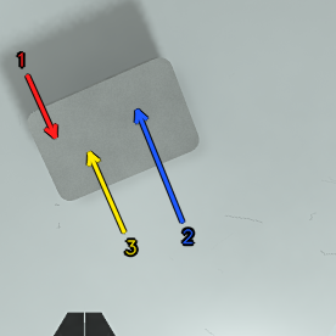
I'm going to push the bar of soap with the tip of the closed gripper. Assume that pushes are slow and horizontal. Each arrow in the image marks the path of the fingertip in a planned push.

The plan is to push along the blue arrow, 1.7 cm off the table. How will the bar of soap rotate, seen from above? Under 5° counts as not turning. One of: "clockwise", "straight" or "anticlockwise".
anticlockwise
